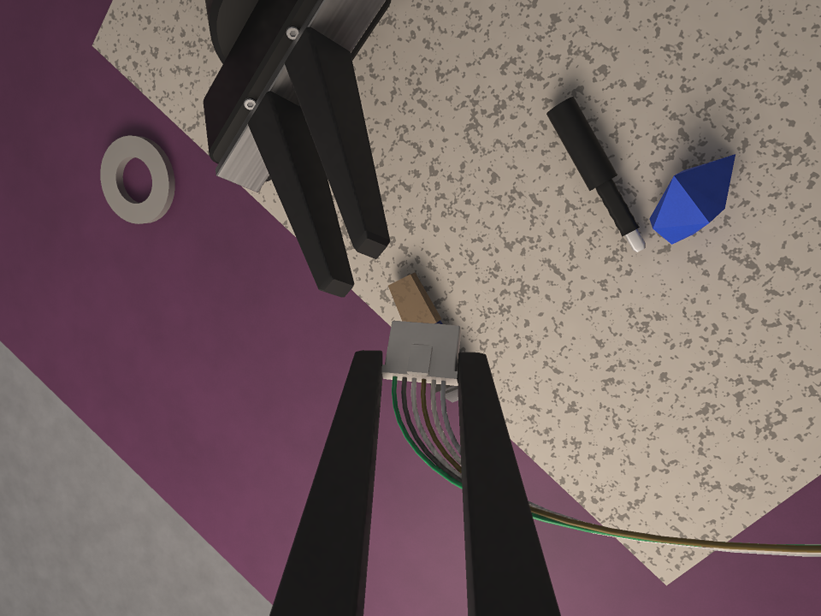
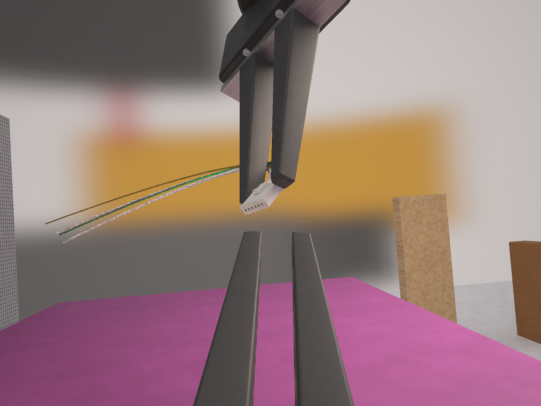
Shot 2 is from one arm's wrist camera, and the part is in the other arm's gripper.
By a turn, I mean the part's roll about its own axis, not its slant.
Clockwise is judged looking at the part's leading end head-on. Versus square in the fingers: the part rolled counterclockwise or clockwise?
clockwise
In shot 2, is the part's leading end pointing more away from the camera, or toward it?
toward
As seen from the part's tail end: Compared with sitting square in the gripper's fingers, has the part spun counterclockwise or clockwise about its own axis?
counterclockwise
